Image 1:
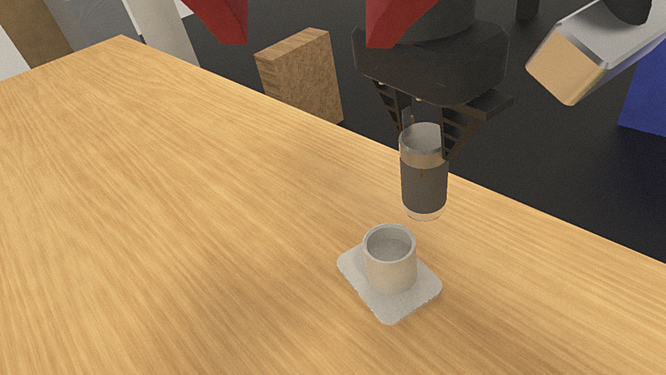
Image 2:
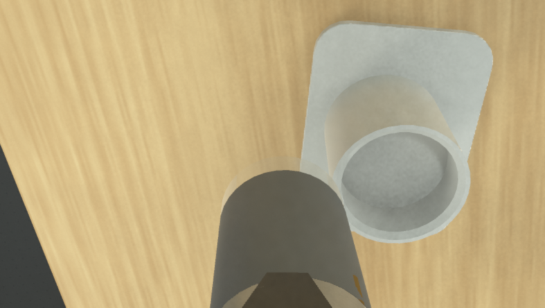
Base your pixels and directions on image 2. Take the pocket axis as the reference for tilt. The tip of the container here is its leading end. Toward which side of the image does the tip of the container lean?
Left
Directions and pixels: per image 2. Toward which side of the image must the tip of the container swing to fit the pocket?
Right
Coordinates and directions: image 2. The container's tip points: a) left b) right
a
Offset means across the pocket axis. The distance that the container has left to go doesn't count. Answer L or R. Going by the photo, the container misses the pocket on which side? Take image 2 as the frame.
L
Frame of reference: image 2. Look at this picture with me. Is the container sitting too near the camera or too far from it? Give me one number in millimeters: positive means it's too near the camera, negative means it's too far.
+9.7 mm
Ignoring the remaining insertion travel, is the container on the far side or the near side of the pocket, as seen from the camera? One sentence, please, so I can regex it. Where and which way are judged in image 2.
It is on the near side.
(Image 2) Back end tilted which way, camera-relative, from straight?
Toward the camera.
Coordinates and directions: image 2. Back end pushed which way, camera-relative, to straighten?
Away from the camera.
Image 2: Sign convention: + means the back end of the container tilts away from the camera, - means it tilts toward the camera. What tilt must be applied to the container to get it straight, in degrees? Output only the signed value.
+4
